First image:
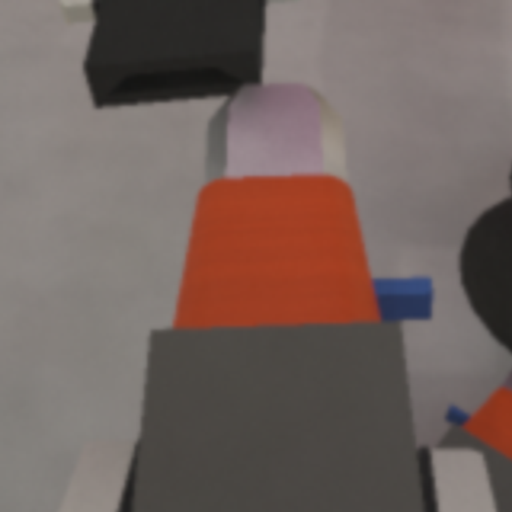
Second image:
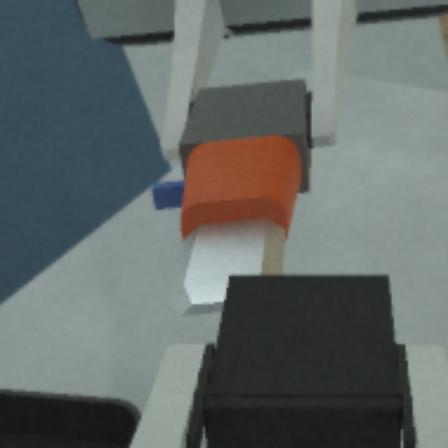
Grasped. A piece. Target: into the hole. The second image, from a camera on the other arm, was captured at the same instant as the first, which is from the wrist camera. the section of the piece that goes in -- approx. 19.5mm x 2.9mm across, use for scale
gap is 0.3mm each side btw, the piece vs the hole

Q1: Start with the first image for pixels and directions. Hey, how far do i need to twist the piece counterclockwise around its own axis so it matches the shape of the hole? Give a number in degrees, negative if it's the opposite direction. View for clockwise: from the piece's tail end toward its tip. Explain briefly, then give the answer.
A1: Across its tip, its midline runs from (230,90) to (317,87)
Matched to the hole, that would run from (231,93) to (317,84)
So it's rolled about 6° clockwise
Final answer: 6

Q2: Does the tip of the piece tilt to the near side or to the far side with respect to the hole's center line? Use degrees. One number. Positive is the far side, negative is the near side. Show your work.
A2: If it were straight, the piece would be seen about 39° from end-on
It's seen about 42° from end-on
Its tail end leans 42 - 39 = 3° to the far side, so its tip points to the near side
Final answer: -3

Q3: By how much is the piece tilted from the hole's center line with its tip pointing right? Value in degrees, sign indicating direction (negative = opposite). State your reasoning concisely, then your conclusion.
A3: Tip at (274,88)
50 mm back along its center line: (278,387)
If it were straight, that would be at (265,377)
The difference has a component of 14.0 px right
At about 9.0 px/mm, that's 14.0 / 9.0 = 1.6 mm
Its tail end leans asin(1.6 / 50) = 2° that way, so its tip points left
Final answer: -2
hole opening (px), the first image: (173,80)
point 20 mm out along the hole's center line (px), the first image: (158,174)
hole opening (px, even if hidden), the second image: (309,295)
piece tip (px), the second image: (219,307)
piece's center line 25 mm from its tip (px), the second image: (234,223)
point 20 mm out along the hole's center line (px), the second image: (312,223)
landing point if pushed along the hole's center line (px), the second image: (219,310)
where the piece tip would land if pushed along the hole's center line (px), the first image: (274,85)

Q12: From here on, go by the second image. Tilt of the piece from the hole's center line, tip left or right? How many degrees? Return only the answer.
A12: right, 1°

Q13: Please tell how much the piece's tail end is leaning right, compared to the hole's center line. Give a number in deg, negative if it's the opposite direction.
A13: -1
